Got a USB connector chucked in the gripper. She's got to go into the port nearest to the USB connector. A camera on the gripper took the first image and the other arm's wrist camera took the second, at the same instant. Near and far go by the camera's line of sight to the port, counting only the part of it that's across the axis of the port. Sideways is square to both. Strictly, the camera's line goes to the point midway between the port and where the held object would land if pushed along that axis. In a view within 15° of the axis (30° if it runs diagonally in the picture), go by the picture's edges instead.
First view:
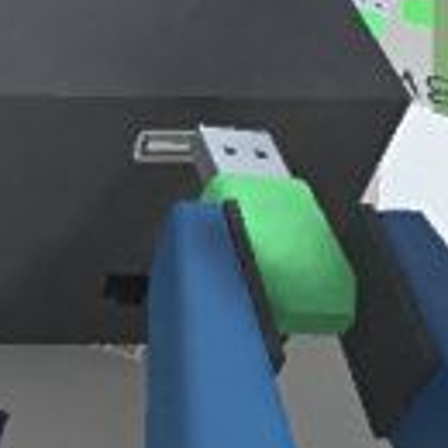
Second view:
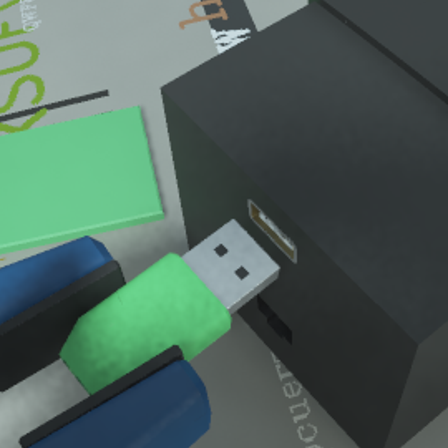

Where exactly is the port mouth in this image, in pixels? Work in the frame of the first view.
[177, 145]

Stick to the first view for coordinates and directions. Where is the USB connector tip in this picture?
[227, 140]

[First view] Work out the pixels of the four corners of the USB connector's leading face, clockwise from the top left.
[198, 125], [268, 132], [255, 154], [187, 147]

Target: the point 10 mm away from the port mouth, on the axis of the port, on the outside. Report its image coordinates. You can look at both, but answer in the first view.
[190, 186]

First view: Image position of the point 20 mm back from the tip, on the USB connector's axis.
[270, 230]

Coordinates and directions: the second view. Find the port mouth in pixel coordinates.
[272, 230]

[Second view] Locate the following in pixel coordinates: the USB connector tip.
[256, 247]

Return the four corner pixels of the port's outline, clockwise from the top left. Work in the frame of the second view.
[250, 201], [294, 245], [293, 260], [251, 216]

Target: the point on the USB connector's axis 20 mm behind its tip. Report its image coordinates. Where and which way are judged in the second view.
[164, 317]

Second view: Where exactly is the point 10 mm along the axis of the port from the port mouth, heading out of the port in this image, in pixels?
[228, 260]

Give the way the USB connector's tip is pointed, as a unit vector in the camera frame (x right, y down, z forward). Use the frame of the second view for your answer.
[0.75, -0.53, 0.39]

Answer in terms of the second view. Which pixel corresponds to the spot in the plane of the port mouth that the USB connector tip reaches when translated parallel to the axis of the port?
[288, 225]

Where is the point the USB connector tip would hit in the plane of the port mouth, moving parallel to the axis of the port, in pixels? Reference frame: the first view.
[216, 111]

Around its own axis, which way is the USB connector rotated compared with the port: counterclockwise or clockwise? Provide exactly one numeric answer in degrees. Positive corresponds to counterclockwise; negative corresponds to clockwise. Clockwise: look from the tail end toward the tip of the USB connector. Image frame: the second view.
-9

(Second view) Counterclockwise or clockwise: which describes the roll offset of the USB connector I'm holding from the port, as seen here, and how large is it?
Clockwise, 9°.

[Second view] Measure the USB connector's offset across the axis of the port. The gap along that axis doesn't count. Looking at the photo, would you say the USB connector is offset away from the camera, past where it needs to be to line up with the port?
No

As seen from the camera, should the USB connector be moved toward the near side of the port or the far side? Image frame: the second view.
far

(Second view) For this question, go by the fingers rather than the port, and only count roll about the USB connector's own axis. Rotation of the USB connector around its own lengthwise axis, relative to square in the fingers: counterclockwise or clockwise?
Clockwise

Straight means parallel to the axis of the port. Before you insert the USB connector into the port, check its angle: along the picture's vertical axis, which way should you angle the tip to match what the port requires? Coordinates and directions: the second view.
Down

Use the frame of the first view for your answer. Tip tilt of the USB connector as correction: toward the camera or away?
As correction, the tip should be tilted 2° away from the camera.

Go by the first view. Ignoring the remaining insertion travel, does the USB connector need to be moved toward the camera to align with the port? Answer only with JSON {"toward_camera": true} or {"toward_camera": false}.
{"toward_camera": false}

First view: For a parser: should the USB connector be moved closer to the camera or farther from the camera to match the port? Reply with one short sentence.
It should be moved farther from the camera.

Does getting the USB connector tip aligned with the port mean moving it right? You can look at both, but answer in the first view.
No

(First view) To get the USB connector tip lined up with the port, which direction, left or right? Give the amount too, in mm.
7.6 mm left
